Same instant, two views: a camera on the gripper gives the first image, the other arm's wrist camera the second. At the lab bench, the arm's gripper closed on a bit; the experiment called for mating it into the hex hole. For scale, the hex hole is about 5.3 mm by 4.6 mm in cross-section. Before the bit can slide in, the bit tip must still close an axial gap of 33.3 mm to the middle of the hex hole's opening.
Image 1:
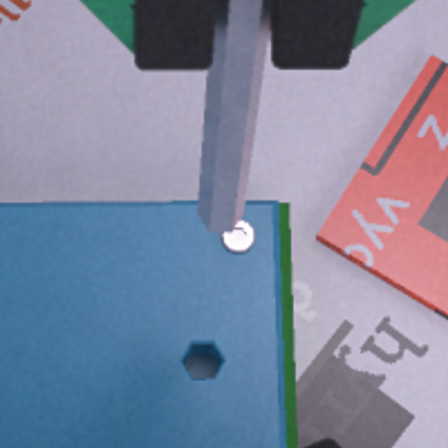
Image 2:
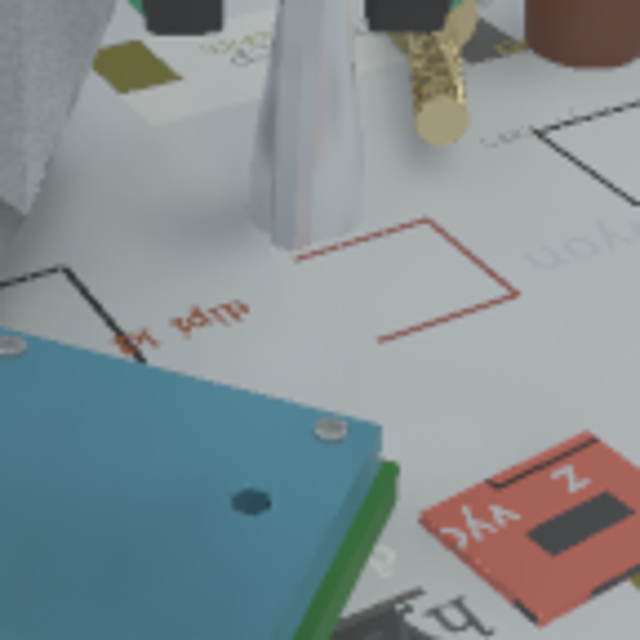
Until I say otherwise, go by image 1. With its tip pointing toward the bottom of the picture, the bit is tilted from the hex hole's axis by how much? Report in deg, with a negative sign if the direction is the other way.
2.4

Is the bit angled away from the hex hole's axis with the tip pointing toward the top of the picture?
No

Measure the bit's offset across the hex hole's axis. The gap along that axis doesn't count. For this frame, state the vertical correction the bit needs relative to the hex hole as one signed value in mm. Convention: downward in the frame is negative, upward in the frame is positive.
-8 mm

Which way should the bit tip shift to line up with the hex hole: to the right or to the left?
Left

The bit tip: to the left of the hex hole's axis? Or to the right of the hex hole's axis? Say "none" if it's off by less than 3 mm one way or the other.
none

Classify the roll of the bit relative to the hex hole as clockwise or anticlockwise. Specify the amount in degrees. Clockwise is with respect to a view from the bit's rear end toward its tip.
0.0°
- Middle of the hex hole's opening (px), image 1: (202,359)
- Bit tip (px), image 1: (220,214)
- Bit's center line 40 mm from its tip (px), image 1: (237,48)
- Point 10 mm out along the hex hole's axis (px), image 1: (205,340)
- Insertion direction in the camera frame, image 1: [-0.03, 0.23, 0.97]
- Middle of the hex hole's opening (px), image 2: (251,500)
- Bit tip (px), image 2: (289,242)
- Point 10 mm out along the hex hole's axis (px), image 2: (252,437)
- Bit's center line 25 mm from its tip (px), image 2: (299,43)
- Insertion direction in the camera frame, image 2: [-0.02, 0.81, 0.58]
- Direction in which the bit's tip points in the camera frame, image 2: [-0.03, 0.84, 0.55]
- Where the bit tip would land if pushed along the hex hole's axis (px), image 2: (282,462)
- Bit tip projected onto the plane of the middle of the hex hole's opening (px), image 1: (209,297)
